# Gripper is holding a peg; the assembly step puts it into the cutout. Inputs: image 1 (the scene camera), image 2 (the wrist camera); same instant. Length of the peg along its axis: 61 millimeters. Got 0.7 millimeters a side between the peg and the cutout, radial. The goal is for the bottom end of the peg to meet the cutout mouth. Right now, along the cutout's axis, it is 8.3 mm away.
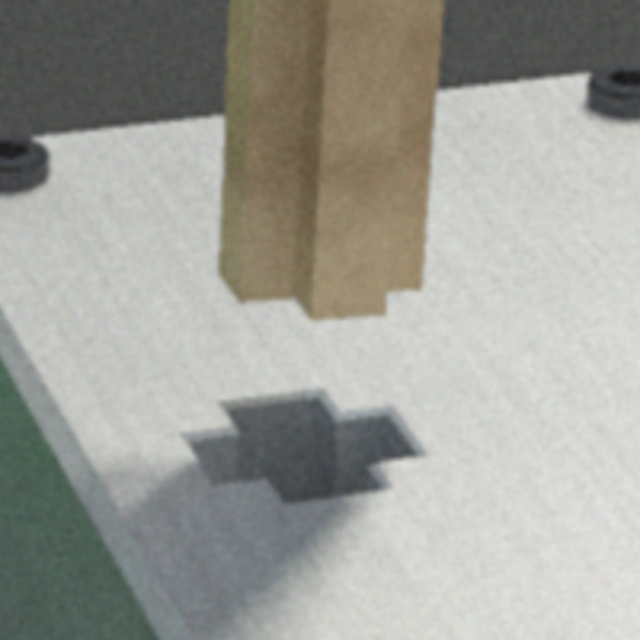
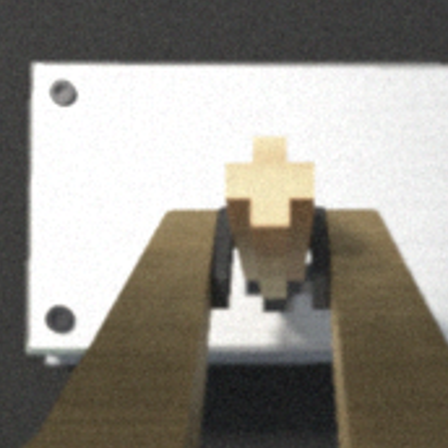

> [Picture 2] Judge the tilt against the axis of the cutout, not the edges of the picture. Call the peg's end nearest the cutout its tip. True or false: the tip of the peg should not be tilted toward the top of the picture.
False

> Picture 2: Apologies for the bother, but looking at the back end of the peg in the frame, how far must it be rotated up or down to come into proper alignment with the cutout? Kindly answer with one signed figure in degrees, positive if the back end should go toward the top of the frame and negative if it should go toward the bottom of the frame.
-3°

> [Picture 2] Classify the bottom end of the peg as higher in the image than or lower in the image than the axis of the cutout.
Higher

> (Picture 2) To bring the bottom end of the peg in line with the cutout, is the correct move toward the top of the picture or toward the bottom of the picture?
Down

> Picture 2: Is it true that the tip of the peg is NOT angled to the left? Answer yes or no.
yes

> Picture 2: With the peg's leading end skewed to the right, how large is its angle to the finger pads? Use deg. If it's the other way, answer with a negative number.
0

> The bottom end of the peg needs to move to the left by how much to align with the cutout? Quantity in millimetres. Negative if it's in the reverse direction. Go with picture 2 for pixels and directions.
-1

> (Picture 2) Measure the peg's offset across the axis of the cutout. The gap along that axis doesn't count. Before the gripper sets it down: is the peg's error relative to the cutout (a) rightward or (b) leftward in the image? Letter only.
b

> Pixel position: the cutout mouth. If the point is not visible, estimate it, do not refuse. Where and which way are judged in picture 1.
x=303, y=444

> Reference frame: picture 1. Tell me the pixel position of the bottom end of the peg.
x=320, y=282

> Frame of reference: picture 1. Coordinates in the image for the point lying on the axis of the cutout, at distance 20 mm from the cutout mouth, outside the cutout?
x=310, y=74

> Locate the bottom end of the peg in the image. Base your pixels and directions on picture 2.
x=273, y=267

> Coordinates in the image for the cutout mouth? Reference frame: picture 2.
x=278, y=279

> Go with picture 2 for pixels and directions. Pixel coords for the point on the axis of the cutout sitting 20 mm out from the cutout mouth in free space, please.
x=285, y=267

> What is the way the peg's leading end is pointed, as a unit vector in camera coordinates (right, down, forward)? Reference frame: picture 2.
[0.00, 0.17, 0.99]

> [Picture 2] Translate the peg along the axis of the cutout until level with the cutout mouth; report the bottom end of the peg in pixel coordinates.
x=271, y=272

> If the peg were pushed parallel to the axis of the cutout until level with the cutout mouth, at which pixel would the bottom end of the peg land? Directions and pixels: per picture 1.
x=316, y=431

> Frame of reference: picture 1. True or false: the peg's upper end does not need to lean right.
true

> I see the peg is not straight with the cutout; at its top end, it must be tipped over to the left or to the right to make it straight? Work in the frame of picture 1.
It must be tipped to the left.
